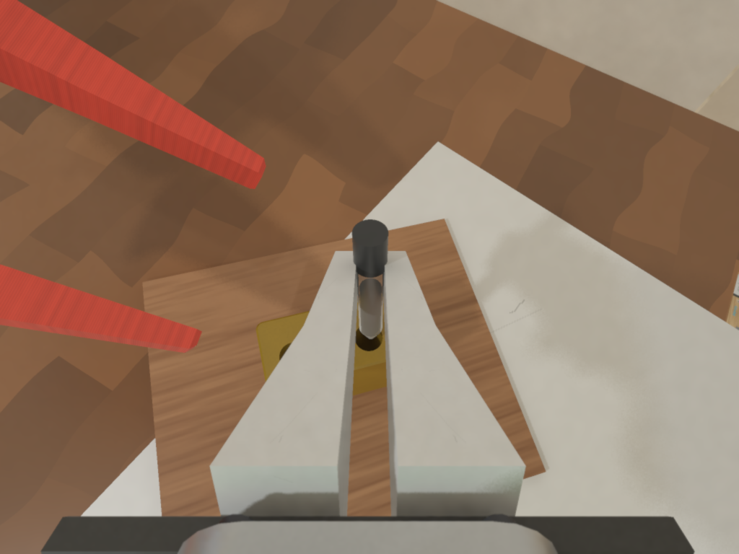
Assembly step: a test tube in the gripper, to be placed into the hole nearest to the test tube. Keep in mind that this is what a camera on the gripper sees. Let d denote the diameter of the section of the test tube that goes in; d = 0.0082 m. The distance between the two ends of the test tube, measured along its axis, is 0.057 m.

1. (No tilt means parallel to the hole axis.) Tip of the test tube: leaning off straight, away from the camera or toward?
Toward
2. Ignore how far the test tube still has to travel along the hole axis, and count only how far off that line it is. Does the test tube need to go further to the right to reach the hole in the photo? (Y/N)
N
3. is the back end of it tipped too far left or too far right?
left
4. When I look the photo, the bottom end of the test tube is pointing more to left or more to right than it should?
right
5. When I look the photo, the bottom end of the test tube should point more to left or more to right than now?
left
